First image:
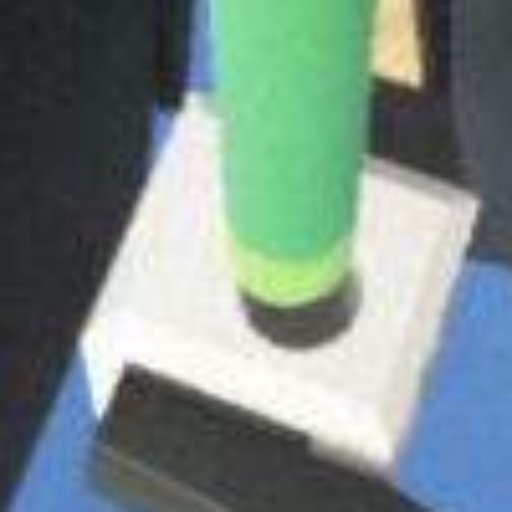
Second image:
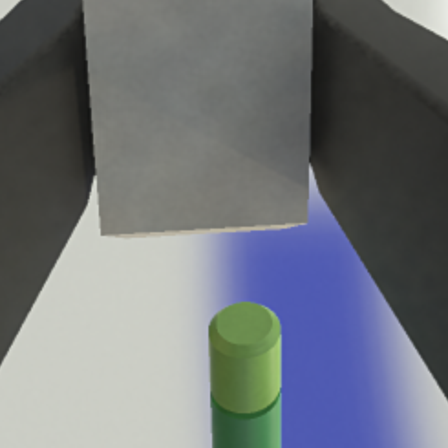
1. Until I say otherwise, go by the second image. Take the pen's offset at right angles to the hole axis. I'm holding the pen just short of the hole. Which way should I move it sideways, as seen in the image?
Left.
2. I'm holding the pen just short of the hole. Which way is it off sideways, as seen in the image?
Right.
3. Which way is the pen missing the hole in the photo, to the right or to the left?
It's missing it to the right.
